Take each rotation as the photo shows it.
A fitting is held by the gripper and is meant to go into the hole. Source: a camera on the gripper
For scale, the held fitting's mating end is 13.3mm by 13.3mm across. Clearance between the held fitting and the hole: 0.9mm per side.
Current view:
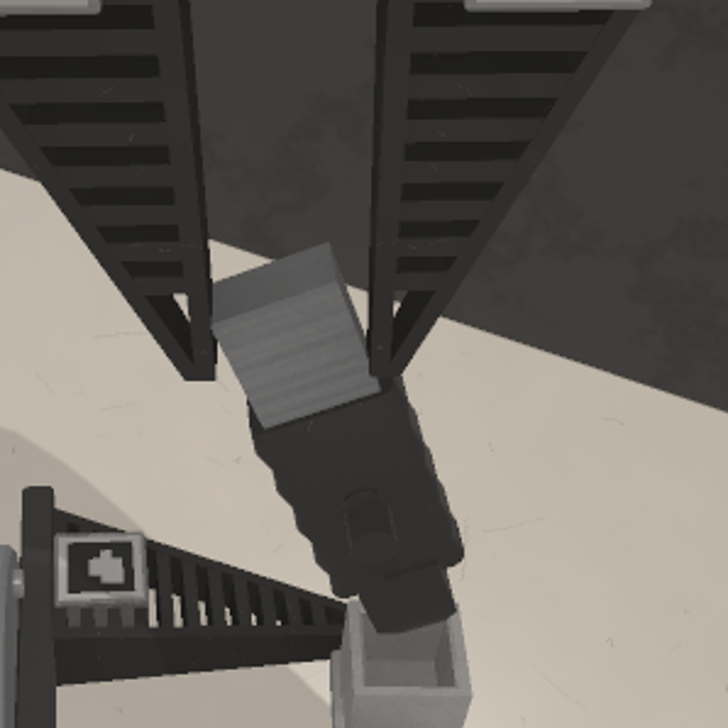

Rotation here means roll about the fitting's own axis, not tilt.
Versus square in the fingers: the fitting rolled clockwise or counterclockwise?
Counterclockwise

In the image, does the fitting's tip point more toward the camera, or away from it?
Away

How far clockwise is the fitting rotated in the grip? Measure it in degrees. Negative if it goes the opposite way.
-5
